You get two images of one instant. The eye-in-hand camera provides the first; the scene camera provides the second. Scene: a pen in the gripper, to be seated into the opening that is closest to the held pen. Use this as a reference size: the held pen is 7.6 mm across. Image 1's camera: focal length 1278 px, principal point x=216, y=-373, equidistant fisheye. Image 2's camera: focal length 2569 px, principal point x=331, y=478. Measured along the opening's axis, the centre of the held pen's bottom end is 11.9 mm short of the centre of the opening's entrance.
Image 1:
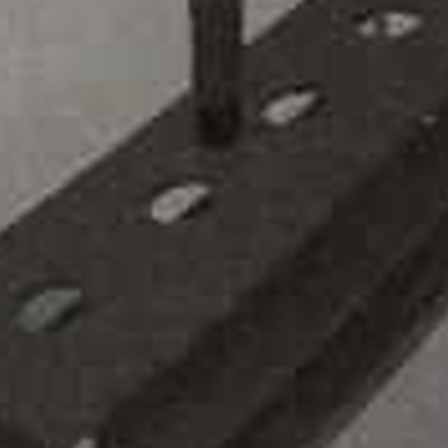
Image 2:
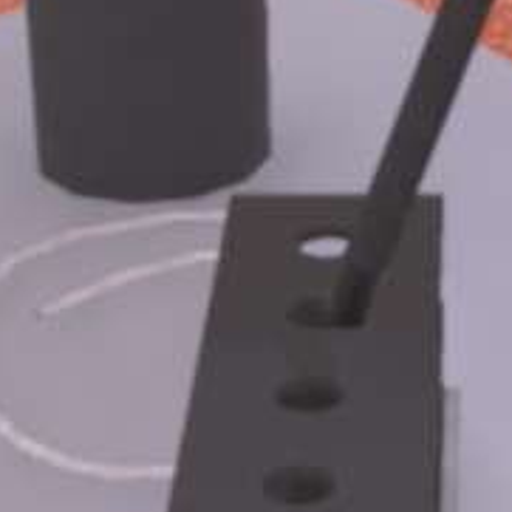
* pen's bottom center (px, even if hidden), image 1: x=216, y=134
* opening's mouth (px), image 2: x=309, y=394
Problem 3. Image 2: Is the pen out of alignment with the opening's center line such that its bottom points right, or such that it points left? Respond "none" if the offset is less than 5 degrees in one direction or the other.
left
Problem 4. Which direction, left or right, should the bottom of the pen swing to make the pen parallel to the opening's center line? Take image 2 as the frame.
right
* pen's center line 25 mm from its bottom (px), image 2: x=389, y=199
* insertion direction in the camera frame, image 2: [0.03, 0.86, 0.52]
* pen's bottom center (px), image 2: x=342, y=318
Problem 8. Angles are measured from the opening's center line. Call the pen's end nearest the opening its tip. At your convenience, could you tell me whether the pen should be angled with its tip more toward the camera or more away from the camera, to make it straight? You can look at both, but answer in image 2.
Toward
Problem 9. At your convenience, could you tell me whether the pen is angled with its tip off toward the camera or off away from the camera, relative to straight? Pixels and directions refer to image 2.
Away
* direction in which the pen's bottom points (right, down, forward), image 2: [-0.30, 0.73, 0.62]
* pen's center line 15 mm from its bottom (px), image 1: x=216, y=76
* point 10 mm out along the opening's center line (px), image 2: x=308, y=342
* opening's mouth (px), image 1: x=184, y=198
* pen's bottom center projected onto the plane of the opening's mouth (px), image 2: x=344, y=380
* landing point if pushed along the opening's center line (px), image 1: x=229, y=191
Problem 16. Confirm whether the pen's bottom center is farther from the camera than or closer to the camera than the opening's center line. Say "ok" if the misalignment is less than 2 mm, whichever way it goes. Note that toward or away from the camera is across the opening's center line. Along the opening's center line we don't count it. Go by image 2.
farther
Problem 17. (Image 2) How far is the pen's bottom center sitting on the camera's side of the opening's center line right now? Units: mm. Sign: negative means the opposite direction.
-4.5
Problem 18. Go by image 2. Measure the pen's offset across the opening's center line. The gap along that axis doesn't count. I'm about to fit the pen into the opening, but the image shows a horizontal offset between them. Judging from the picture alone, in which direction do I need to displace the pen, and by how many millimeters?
Left, 5.8 mm.
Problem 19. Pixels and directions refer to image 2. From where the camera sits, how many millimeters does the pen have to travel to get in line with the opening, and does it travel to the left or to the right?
5.8 mm, to the left
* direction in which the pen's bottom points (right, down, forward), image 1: [0.00, 0.84, 0.54]
